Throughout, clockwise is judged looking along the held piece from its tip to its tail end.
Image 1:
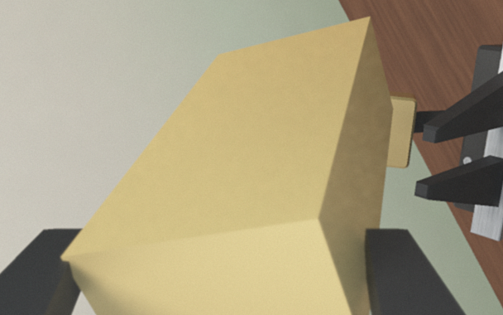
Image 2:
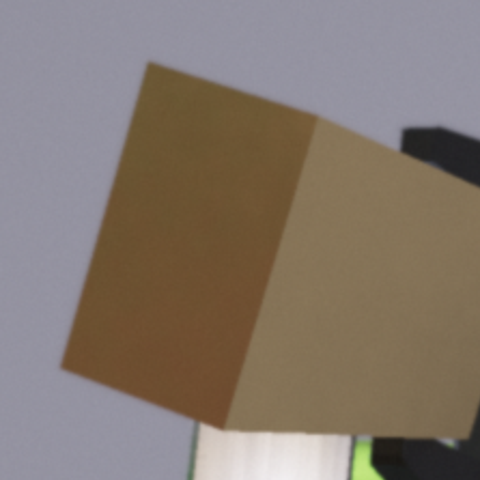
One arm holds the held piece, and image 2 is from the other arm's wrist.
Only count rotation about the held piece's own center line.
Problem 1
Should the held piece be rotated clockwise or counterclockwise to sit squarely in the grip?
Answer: counterclockwise
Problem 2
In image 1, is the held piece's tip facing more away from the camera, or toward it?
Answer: away
